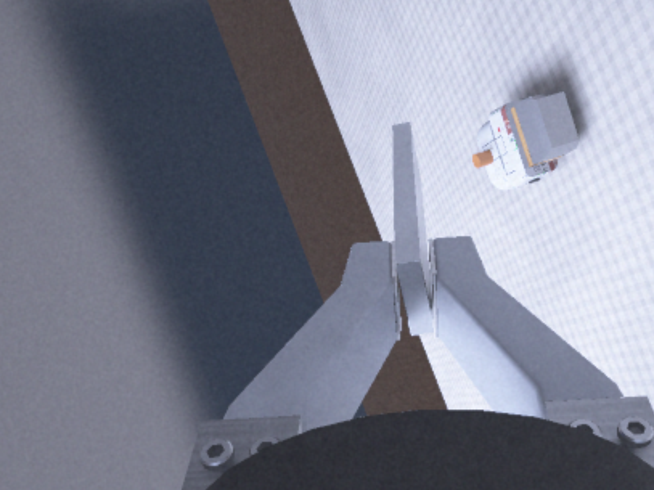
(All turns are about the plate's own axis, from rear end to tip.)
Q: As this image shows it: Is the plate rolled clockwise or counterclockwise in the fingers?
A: counterclockwise
